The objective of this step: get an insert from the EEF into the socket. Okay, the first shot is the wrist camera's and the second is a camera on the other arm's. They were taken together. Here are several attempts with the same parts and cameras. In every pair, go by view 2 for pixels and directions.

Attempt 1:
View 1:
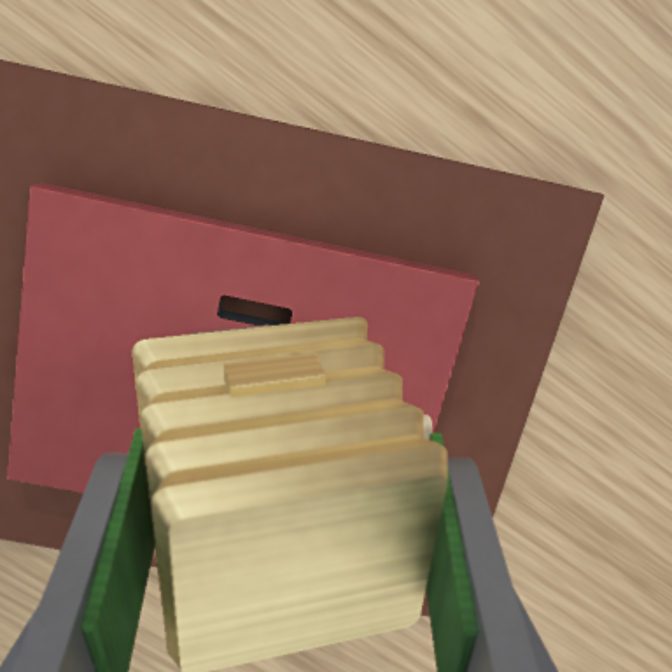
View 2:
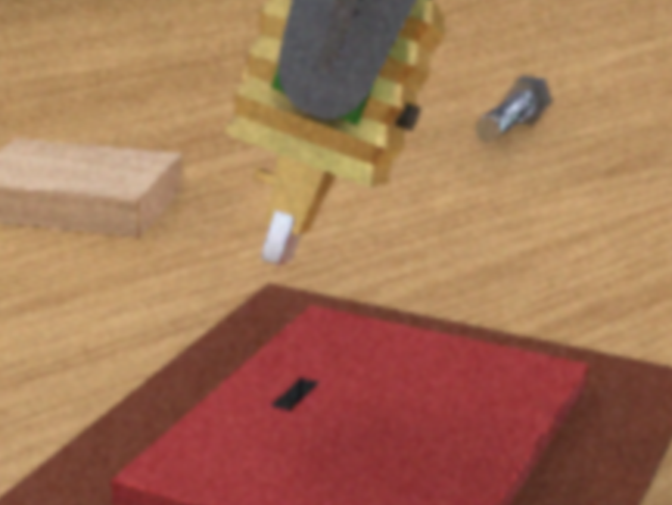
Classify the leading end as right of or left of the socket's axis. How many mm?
Left, 5.5 mm

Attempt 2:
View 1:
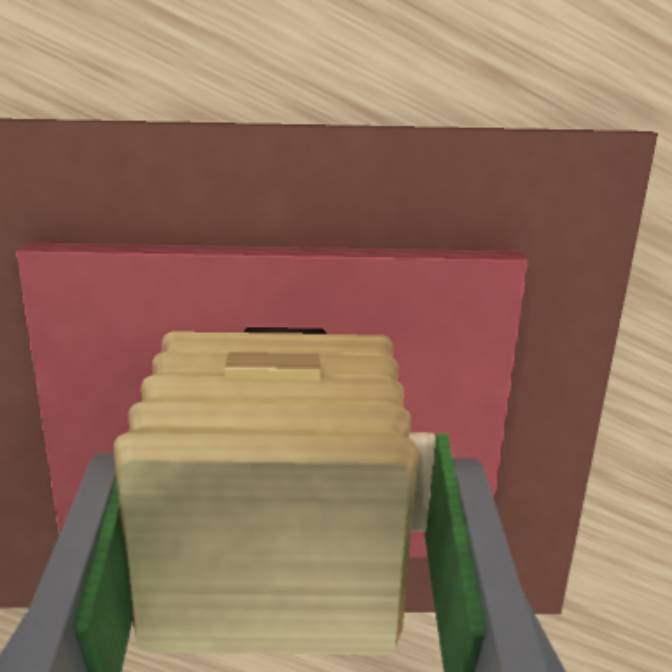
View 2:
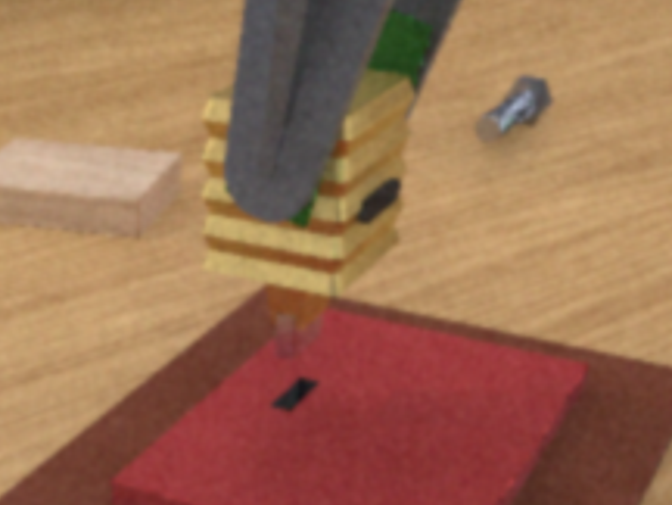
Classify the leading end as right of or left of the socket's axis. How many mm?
0.0 mm

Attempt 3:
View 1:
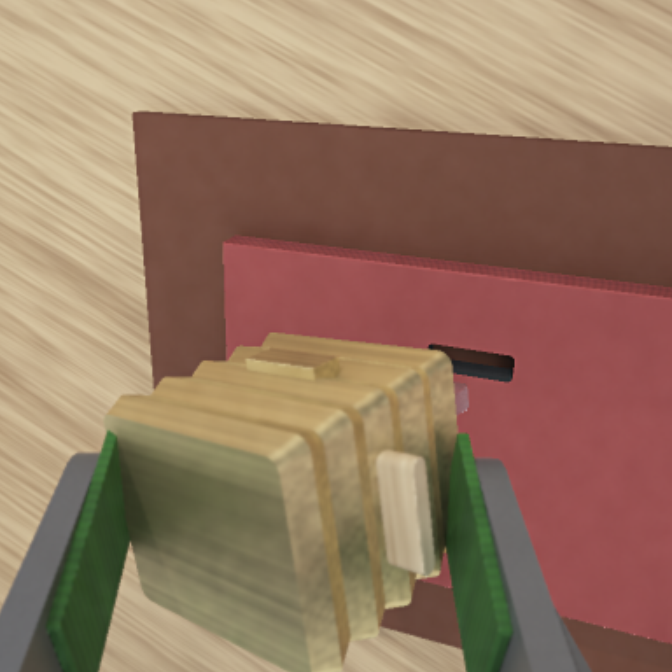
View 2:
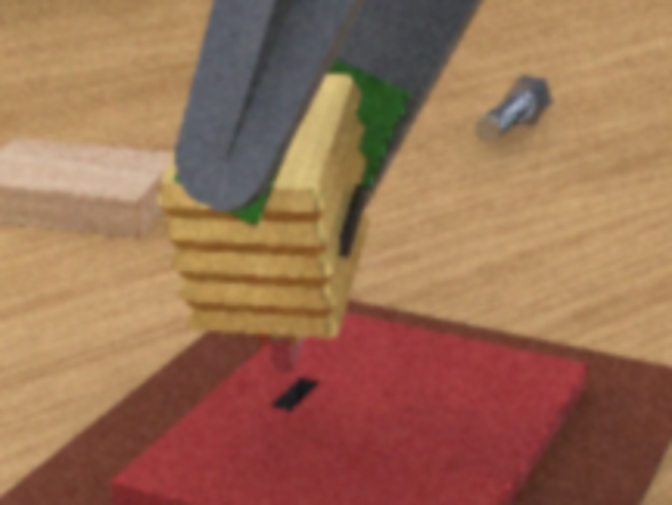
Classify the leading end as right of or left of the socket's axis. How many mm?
Left, 1.6 mm

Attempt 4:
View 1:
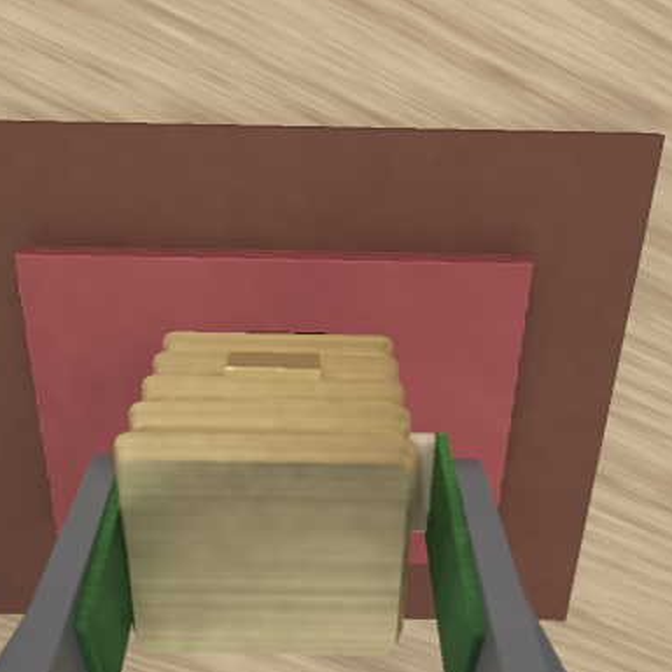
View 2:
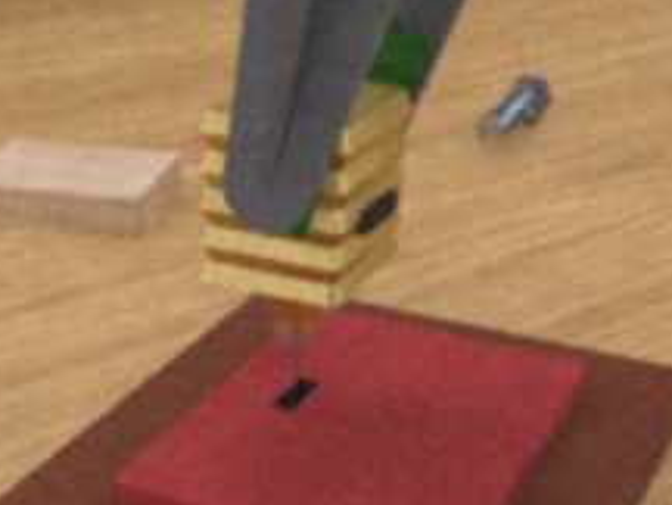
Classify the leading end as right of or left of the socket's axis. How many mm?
Left, 0.1 mm

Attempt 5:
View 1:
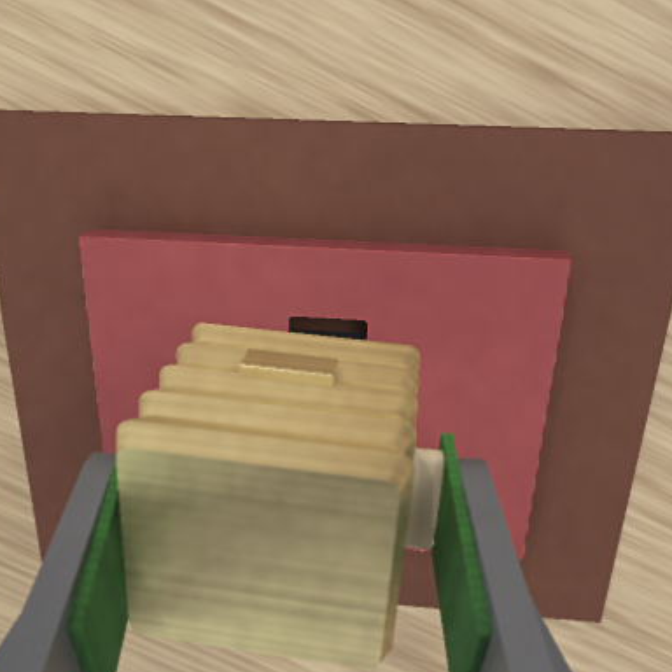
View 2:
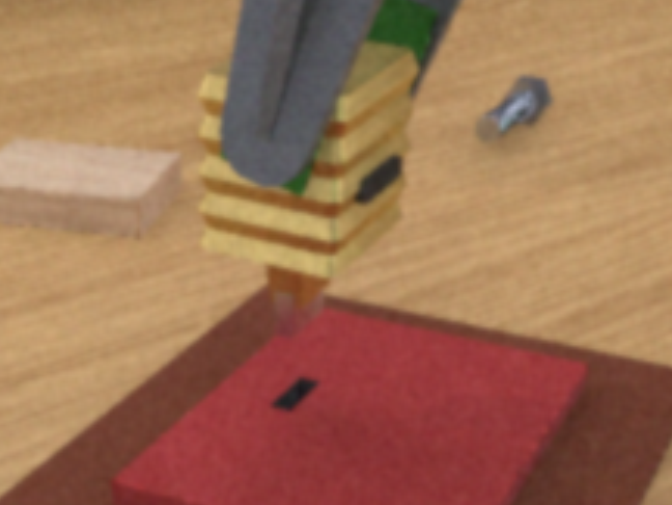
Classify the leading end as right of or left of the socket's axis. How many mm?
Left, 0.1 mm
